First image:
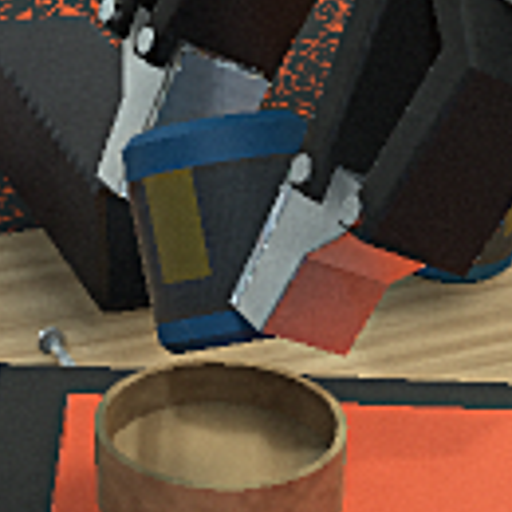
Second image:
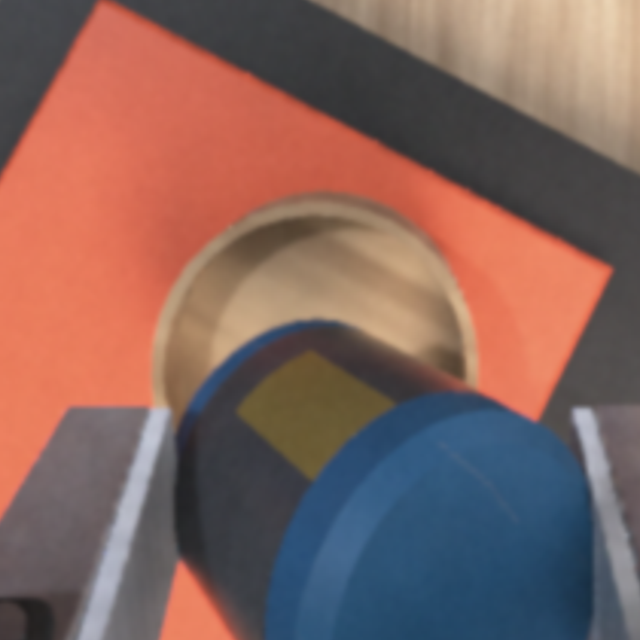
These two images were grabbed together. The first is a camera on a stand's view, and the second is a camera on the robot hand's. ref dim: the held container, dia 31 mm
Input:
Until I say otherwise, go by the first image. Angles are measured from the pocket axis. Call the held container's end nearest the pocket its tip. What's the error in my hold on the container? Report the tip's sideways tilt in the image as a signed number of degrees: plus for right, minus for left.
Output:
12°
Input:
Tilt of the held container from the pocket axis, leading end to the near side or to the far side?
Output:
Near side
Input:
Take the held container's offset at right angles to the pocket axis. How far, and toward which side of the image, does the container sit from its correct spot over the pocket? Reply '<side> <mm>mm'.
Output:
right 5.1mm
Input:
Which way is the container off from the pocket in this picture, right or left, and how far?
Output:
Right, 5.1 mm
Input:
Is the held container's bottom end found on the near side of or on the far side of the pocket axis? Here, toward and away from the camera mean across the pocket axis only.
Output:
Far side
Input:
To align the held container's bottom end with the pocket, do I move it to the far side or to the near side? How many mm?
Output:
Near side, 1.1 mm
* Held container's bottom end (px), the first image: (253, 341)
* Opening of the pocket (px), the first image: (221, 420)
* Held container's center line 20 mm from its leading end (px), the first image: (230, 220)
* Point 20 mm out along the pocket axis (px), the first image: (223, 316)
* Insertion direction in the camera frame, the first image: [-0.10, 0.78, 0.62]
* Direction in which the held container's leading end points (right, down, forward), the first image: [0.17, 0.97, 0.20]
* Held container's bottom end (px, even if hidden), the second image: (291, 452)
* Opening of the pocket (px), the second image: (314, 368)
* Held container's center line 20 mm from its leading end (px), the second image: (380, 530)
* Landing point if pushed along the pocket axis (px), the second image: (303, 407)
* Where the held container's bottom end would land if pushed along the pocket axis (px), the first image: (251, 418)
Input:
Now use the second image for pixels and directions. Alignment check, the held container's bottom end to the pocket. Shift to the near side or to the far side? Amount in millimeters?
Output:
Near side, 5.2 mm
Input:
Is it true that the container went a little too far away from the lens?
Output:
Yes
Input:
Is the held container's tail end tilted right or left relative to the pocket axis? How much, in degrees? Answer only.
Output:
Right, 31°
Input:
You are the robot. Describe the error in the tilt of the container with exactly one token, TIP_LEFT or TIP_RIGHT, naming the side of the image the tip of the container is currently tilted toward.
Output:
TIP_LEFT
